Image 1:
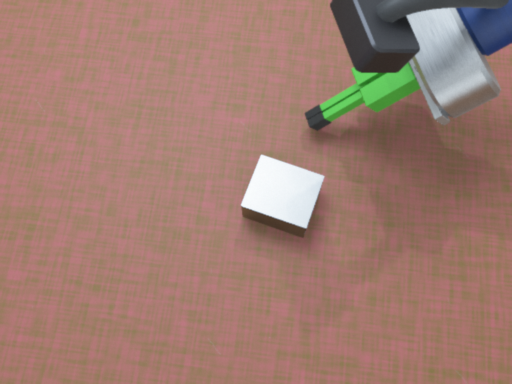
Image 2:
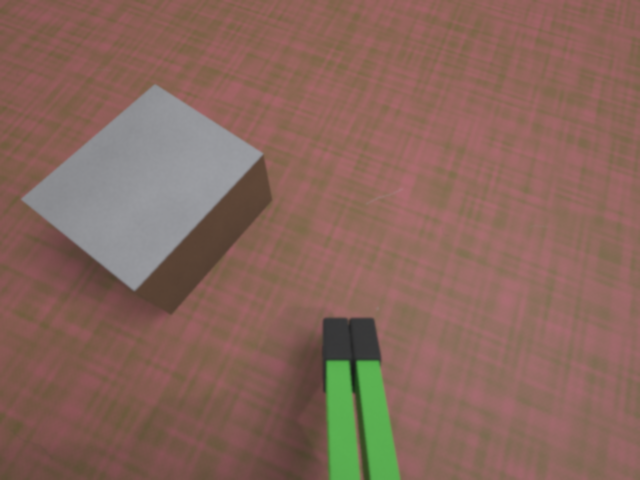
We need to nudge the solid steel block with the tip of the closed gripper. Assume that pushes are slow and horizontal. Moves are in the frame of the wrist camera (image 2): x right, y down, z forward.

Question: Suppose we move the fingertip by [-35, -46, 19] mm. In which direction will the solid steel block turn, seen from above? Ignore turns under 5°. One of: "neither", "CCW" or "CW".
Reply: CCW
